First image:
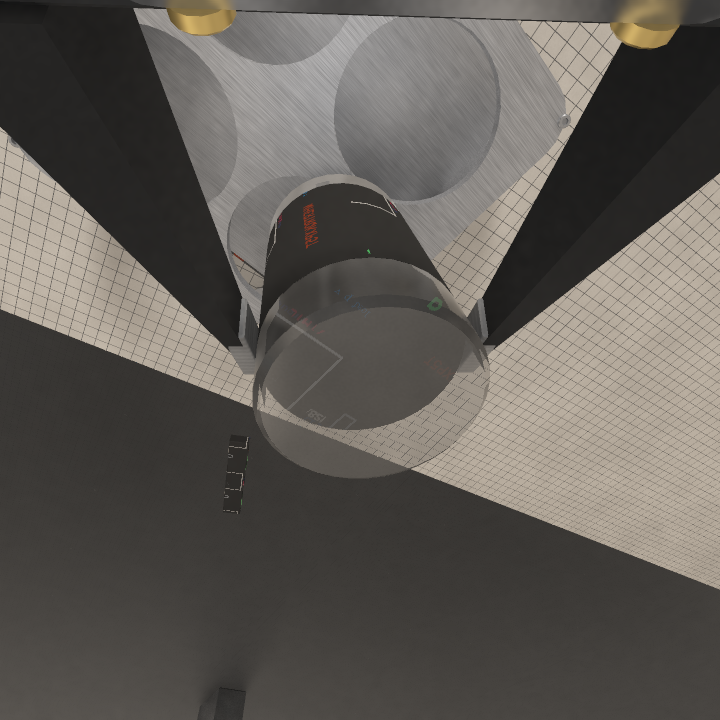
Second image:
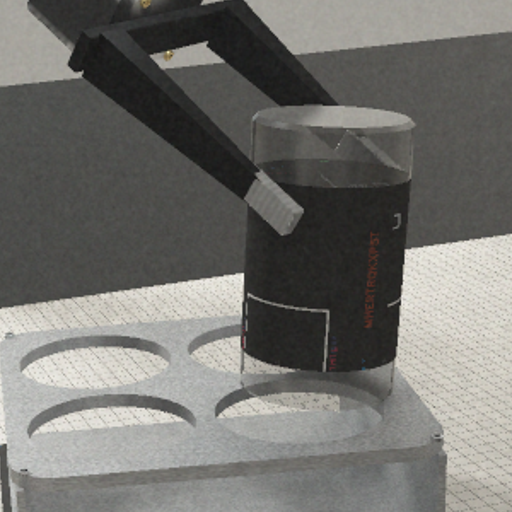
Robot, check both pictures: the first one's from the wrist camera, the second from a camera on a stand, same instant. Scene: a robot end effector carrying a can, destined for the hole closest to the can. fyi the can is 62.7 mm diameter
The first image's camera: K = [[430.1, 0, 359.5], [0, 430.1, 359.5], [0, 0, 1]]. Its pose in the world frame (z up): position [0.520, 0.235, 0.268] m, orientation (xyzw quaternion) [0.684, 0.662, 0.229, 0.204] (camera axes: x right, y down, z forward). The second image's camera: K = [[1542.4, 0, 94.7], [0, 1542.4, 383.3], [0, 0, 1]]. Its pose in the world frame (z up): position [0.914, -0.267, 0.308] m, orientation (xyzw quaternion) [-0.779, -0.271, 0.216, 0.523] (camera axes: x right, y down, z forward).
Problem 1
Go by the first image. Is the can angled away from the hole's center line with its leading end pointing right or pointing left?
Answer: Left
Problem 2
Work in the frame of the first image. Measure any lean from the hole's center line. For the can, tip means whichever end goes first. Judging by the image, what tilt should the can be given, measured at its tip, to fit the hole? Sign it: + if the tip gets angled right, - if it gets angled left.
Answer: 5°
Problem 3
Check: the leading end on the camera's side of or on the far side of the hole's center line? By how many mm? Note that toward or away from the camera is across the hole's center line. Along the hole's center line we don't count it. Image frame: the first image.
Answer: Camera's side, 7 mm
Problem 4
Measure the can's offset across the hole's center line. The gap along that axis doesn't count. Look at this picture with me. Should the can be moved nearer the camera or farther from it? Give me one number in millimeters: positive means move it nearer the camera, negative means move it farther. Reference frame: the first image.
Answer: -7 mm
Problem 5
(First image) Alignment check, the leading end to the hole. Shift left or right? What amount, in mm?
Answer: Left, 17 mm
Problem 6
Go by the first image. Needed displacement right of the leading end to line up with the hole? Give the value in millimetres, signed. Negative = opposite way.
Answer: -17
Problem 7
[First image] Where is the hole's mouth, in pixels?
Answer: [299, 251]
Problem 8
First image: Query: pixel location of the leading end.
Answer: [337, 244]
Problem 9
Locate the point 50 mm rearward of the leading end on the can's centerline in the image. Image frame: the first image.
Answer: [349, 295]
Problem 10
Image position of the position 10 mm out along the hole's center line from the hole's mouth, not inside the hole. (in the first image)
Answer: [298, 259]
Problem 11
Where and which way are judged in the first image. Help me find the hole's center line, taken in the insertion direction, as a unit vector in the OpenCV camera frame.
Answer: [-0.04, -0.58, 0.81]
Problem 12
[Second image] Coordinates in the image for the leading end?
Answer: [315, 387]
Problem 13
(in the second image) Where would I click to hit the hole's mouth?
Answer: [298, 409]
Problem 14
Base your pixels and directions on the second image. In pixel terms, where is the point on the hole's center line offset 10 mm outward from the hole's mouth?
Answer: [298, 386]
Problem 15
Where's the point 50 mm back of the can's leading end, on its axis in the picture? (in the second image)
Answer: [323, 268]
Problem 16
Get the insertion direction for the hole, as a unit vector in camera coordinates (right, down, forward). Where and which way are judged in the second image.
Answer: [0.05, 0.93, 0.36]
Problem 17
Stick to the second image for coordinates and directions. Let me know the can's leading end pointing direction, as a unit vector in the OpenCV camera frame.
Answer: [-0.02, 0.95, 0.31]
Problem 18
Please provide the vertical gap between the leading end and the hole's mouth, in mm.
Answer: 3 mm
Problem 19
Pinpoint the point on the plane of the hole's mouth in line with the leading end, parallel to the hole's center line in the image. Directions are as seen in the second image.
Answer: [315, 393]
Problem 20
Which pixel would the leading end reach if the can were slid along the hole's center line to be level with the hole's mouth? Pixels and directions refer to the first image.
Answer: [337, 242]
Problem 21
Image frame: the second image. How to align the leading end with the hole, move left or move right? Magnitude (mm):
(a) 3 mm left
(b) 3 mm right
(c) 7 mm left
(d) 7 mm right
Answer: c
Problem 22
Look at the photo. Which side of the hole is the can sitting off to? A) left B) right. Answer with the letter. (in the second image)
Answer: B
